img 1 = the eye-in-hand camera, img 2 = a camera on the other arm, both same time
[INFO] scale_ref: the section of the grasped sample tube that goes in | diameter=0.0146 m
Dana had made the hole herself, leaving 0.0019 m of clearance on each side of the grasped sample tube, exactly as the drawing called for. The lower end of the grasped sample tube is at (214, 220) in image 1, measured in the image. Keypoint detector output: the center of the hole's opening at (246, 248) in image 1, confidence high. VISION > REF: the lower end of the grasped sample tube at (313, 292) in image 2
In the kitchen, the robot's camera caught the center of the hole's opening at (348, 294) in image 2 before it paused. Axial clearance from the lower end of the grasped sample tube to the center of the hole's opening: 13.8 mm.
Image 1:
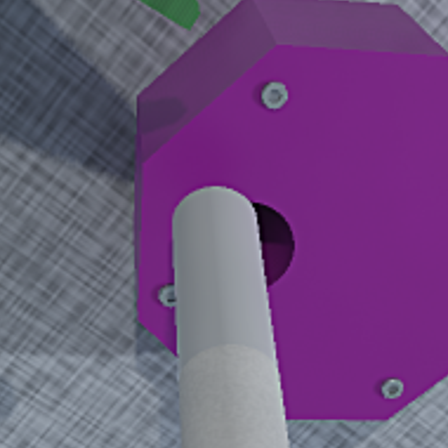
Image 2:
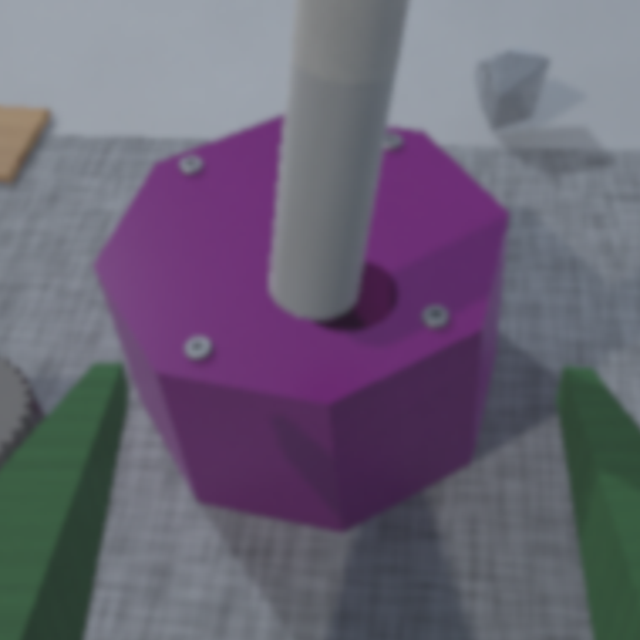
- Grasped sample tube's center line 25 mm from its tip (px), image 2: (330, 166)
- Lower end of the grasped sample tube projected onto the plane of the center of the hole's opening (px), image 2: (319, 346)
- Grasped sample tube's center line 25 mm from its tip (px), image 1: (222, 308)

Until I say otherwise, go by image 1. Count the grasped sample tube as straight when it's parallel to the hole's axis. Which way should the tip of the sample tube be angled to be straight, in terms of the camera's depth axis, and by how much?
Away from the camera, 10°
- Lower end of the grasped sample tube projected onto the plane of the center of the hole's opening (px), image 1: (208, 192)

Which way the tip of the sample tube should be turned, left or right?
It should be turned to the left.

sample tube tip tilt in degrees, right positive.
4

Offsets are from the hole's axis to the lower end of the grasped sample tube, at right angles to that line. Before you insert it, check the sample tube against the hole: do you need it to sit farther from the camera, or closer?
Farther

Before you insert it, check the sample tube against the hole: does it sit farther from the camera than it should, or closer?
Closer

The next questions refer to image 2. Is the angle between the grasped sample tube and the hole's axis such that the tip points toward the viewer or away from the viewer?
Toward
